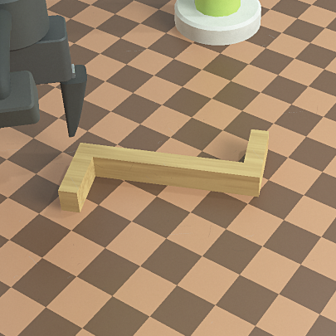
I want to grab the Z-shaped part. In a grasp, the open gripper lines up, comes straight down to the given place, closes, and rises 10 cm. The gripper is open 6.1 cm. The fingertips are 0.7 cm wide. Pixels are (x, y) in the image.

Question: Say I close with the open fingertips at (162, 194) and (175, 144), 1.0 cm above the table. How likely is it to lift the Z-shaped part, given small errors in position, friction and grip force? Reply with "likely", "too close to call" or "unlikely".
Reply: likely
